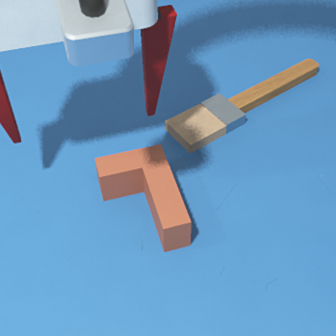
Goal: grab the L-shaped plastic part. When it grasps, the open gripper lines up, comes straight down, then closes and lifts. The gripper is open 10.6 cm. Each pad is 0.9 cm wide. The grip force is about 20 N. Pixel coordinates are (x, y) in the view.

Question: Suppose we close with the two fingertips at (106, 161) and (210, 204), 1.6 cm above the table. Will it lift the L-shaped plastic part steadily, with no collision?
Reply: No
